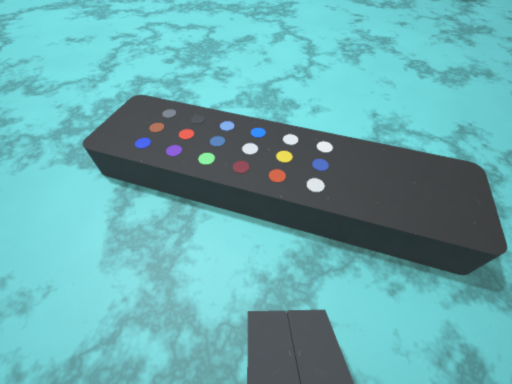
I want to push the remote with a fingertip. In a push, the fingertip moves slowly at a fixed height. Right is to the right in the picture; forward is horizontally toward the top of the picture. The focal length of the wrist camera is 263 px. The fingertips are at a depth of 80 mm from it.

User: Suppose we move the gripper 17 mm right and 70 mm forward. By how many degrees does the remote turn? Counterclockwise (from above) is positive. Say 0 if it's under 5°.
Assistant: 21
